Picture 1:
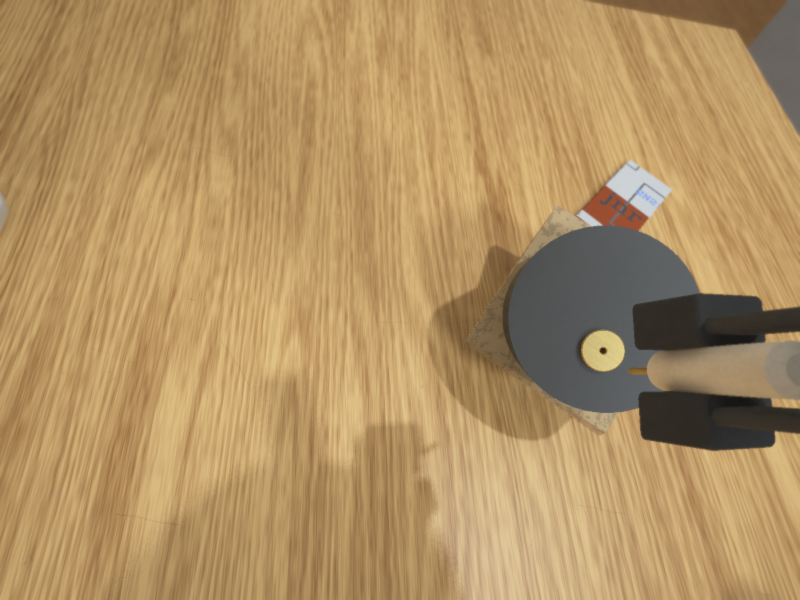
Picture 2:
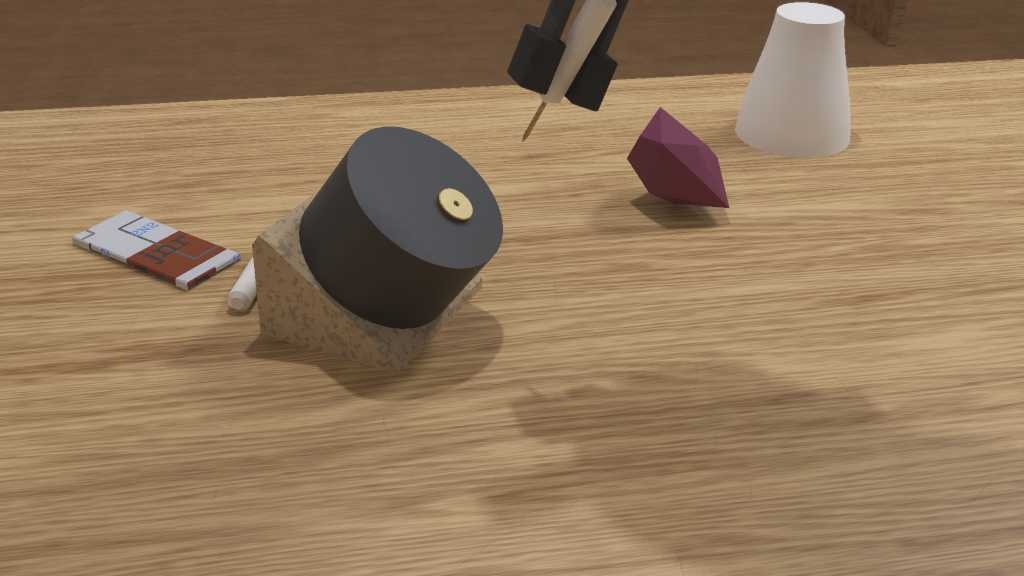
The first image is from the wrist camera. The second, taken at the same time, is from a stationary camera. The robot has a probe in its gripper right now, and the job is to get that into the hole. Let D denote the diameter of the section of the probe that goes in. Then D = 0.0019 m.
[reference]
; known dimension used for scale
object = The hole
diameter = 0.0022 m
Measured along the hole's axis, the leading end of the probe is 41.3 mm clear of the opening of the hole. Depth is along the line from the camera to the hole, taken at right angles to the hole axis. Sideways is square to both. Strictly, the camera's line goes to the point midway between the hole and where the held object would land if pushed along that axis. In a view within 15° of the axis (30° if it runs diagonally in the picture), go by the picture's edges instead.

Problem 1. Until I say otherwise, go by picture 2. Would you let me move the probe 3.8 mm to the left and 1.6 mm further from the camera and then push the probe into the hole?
No. Tilt the probe's rear end 9° to the right and 4° nearer to the camera, pivoting on its tip. Then make that move, and guide it straight in.

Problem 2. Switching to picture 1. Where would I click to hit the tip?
(628, 370)

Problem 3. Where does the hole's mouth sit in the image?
(603, 350)

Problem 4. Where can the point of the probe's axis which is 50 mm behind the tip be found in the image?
(745, 370)

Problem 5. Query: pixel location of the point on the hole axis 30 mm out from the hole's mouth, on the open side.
(628, 358)

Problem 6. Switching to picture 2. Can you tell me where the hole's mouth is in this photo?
(456, 203)

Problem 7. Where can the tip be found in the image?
(522, 141)

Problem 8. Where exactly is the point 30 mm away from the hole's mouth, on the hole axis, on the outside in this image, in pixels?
(498, 153)

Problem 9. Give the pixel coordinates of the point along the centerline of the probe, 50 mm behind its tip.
(587, 27)

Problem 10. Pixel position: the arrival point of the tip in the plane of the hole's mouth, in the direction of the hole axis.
(462, 211)

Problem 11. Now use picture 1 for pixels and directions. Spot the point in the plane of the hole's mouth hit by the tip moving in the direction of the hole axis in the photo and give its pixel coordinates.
(593, 357)
